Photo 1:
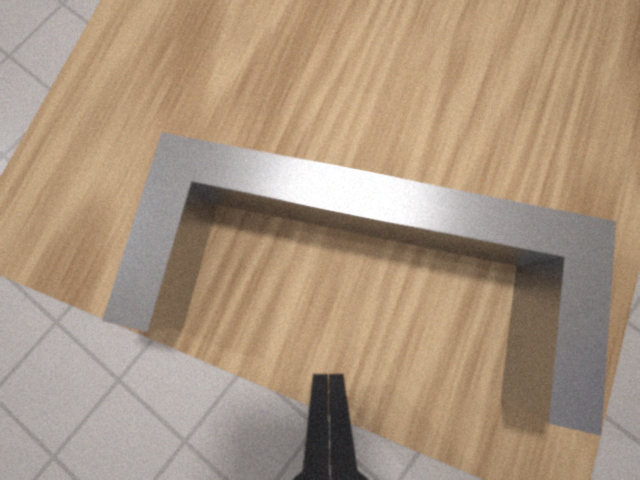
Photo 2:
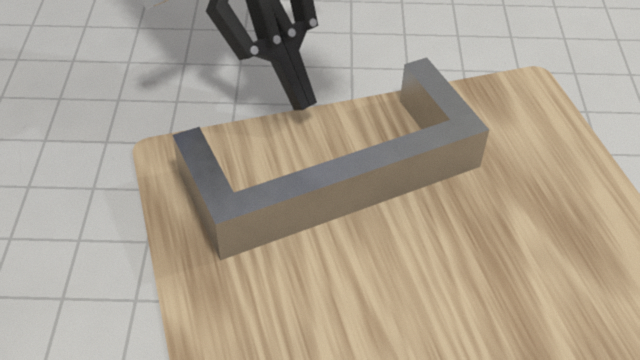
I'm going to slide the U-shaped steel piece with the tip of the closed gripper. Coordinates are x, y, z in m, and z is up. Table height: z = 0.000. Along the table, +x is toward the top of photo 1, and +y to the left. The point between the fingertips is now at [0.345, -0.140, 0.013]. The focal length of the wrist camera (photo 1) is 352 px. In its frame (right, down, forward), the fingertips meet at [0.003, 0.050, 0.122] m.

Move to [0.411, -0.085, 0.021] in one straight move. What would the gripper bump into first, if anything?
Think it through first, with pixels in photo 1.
Path of the gripper's tip: [328, 384] to [174, 194]
Height above the table: 0.013 m to 0.021 m
After 0.069 m, a finger hits the U-shaped steel piece at [188, 219].
Answer: The U-shaped steel piece
